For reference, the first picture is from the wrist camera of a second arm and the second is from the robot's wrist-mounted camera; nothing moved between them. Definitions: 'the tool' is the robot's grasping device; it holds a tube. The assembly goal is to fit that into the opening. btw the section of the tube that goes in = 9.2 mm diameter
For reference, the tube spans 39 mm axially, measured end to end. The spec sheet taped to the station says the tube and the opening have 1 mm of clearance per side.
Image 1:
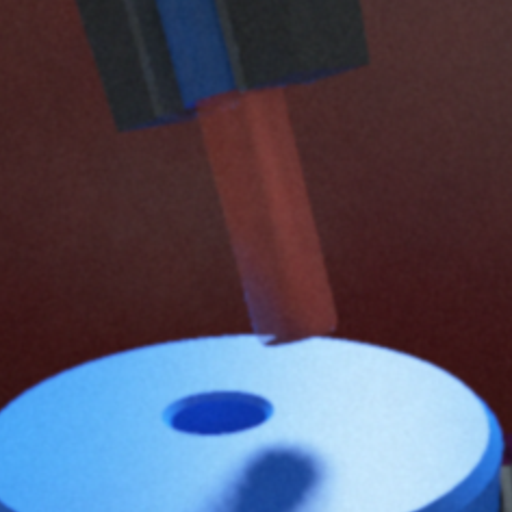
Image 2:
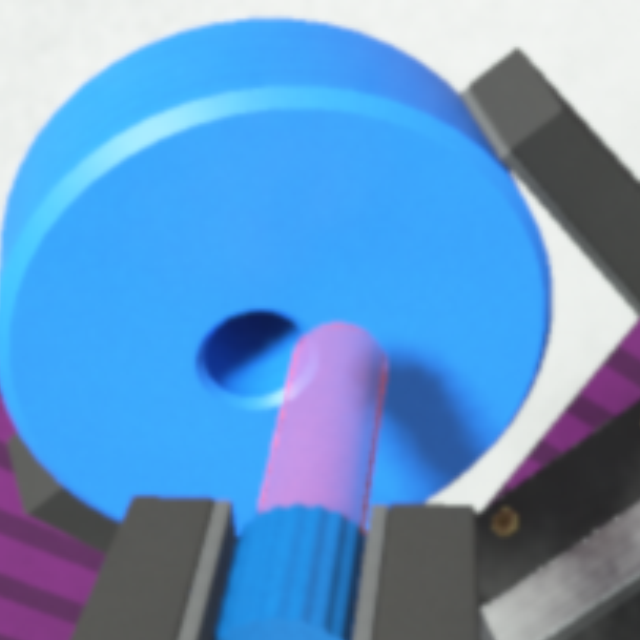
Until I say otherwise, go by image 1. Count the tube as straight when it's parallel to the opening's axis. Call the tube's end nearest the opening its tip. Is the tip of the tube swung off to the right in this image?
Yes.

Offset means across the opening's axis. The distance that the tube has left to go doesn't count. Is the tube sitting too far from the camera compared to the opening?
No

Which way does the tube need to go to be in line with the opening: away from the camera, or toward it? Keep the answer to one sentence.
It needs to go away from the camera.

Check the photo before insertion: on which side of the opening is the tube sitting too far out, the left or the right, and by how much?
The right, 10 mm

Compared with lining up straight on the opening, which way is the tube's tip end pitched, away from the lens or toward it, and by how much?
Toward the lens, 10°

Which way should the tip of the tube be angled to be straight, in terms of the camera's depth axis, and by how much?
Away from the camera, 10°
